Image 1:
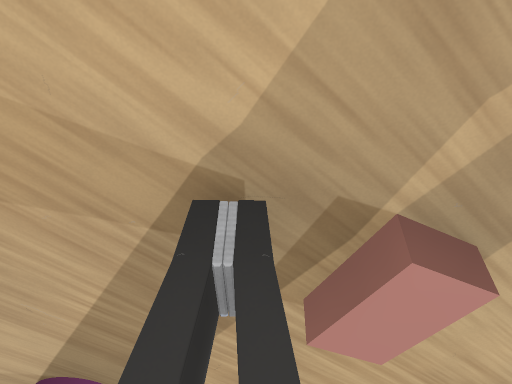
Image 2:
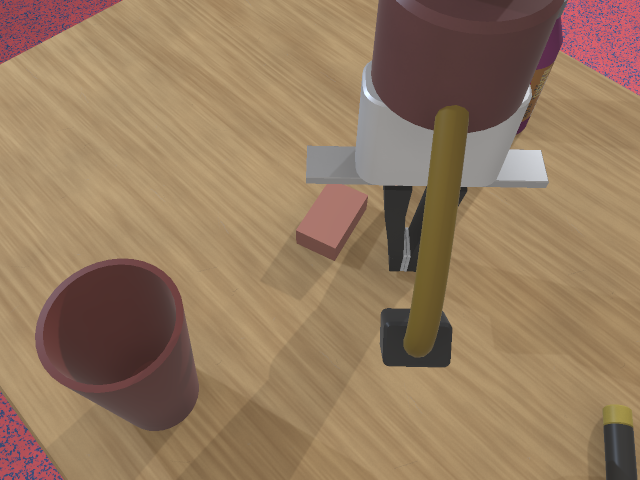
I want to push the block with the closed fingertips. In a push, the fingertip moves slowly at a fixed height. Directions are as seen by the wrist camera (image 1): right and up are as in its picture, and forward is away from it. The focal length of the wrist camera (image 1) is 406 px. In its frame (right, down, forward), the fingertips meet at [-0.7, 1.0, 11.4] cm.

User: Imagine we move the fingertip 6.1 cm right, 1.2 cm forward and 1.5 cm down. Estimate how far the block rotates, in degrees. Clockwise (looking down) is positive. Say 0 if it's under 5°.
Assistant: 49

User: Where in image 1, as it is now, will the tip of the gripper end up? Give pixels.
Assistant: [430, 274]

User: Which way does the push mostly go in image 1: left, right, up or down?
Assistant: right

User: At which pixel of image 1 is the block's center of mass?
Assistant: [388, 297]

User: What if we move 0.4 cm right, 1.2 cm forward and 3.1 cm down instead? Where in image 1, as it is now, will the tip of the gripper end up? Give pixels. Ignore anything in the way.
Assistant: [247, 326]

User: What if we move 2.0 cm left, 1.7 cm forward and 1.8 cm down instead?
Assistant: [171, 279]
